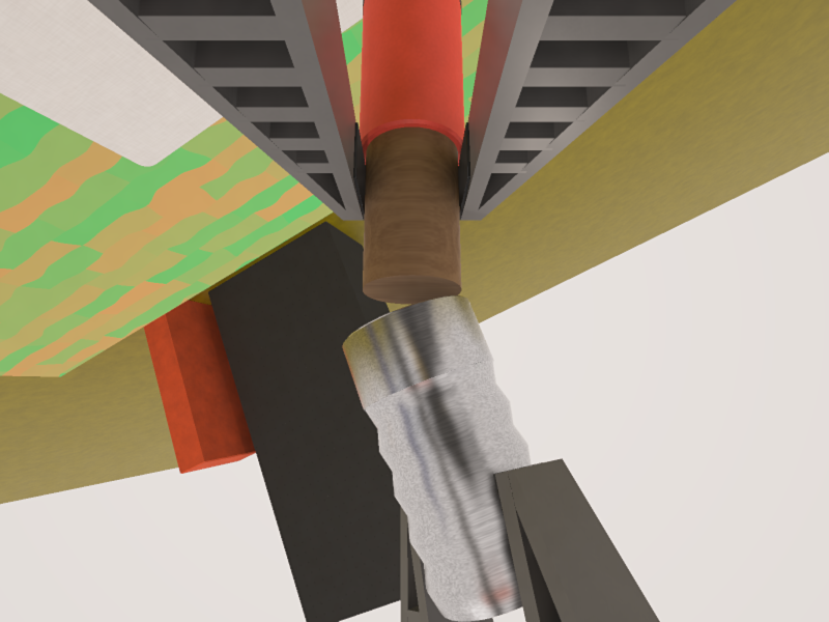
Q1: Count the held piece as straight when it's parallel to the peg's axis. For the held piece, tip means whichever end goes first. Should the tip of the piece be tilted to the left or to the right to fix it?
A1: The tip should be tilted to the right.

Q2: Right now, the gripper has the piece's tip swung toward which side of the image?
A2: Left

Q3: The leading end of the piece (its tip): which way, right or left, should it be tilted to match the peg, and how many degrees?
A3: Right, 20°

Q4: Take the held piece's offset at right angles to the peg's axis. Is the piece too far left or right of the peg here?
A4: left

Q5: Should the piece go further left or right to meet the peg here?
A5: right

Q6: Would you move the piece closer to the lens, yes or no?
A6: Yes
